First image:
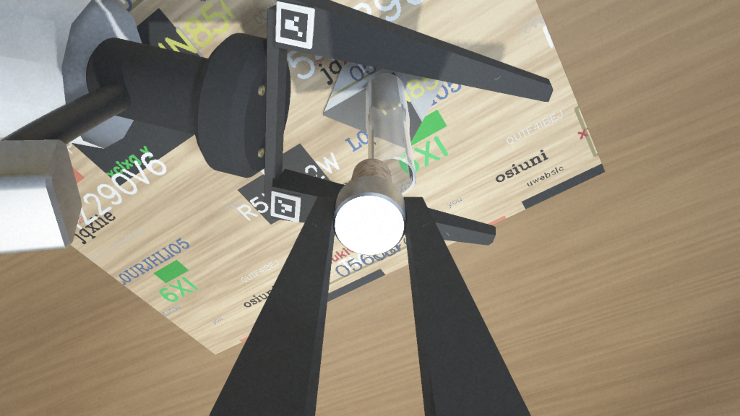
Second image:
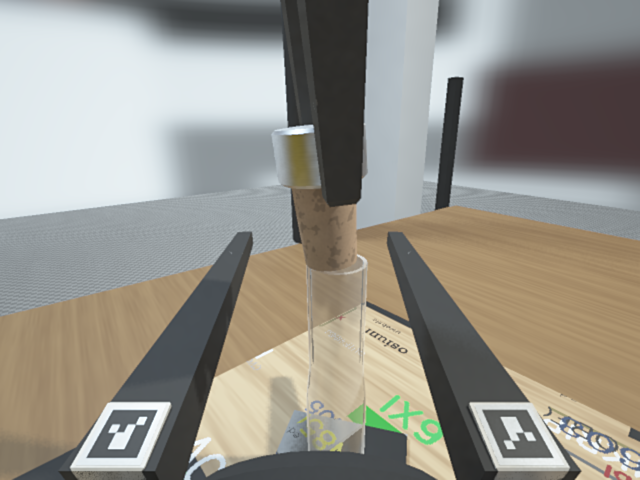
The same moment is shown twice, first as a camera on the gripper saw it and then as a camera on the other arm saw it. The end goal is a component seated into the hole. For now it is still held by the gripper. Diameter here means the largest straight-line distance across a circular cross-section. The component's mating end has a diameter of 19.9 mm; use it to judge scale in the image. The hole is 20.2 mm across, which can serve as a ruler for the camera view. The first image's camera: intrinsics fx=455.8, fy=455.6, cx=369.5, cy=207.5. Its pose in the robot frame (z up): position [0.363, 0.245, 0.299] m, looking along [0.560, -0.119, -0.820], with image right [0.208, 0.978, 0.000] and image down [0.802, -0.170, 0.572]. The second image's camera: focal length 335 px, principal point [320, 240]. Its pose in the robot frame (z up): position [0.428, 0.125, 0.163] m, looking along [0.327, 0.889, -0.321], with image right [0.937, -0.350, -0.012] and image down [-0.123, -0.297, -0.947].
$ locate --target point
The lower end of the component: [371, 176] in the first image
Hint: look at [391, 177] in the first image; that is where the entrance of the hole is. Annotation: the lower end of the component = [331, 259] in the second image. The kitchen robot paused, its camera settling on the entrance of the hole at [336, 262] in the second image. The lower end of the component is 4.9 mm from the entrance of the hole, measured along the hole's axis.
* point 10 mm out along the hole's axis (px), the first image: [392, 189]
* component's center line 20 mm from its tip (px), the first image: [370, 196]
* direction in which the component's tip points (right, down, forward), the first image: [0.02, -0.49, 0.87]
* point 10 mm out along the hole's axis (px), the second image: [336, 236]
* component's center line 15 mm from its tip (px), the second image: [327, 218]
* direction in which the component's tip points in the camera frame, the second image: [0.10, 0.93, 0.36]
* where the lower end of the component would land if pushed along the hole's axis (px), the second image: [331, 273]
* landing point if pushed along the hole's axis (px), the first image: [371, 170]
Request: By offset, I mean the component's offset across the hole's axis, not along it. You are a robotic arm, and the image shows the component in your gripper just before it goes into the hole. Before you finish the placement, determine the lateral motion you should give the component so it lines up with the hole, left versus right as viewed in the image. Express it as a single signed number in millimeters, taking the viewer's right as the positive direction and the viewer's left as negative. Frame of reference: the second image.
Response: +2.0 mm
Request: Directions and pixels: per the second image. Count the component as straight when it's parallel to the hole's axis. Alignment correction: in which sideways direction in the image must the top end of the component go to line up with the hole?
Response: Right
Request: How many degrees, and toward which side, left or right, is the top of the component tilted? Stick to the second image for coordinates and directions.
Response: 5 degrees, left
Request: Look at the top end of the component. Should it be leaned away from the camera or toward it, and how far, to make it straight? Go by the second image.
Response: Away from the camera, 2 degrees
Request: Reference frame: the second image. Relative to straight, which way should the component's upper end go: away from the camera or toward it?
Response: Its upper end should go away from the camera.
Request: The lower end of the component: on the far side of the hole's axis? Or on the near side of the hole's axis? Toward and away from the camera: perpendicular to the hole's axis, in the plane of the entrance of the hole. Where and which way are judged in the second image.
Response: near side
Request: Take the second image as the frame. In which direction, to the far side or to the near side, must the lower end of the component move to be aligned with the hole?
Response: far side
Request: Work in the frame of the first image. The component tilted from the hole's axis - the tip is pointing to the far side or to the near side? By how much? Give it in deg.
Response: 5° to the far side
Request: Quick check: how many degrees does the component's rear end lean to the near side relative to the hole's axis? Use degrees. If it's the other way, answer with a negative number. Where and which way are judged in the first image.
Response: 5
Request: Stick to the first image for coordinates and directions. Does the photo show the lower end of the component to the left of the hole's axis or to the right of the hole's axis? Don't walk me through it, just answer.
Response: left
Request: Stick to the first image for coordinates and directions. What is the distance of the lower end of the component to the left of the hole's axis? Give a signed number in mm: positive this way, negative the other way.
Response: 9.3
